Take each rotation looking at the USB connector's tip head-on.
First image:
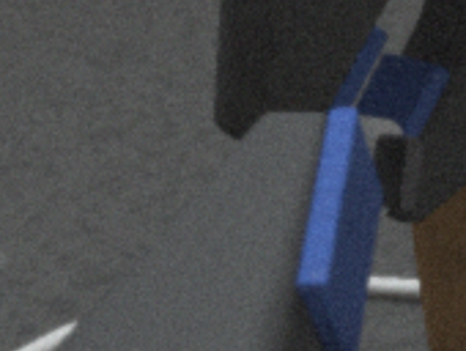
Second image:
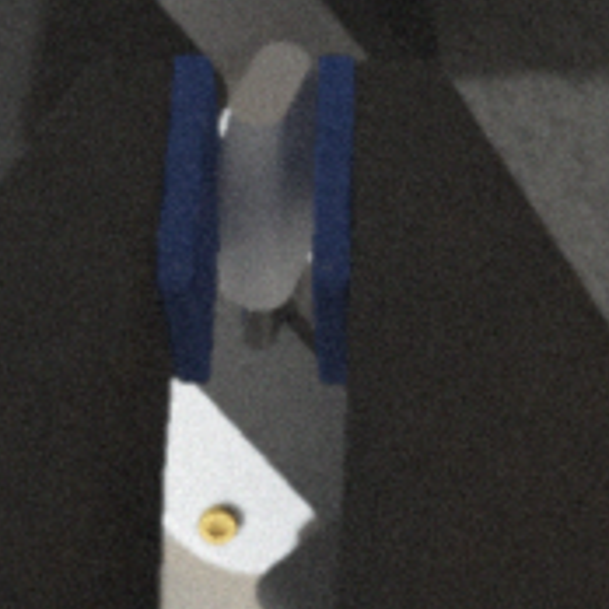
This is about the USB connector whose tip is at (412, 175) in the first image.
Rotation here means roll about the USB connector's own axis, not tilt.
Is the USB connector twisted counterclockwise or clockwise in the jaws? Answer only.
Counterclockwise
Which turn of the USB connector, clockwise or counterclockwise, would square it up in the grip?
Clockwise
